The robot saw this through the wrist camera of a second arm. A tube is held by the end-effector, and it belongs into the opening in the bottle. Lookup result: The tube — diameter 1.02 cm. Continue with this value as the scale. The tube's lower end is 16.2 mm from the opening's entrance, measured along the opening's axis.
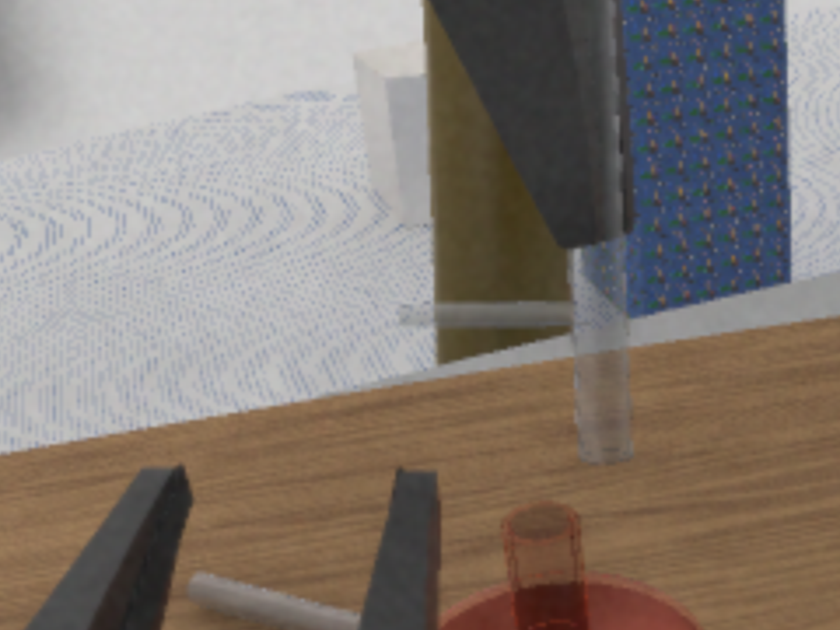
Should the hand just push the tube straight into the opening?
Not yet. Swing the tube's back end 3° left and 17° to the near side, pivoting on its tip. Shift the tube 13.7 mm left and 5.0 mm to the far side. Then slide it straight in.

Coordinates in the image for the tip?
[605, 456]

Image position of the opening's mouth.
[540, 522]

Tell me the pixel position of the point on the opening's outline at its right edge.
[571, 519]

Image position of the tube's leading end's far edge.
[604, 450]

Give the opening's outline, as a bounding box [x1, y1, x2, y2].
[509, 505, 571, 540]

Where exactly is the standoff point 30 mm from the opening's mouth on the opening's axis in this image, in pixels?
[524, 386]

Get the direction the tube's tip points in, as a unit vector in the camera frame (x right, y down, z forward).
[0.05, 0.97, 0.23]

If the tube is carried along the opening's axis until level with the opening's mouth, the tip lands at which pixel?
[611, 529]

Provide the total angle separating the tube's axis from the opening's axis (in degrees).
17°
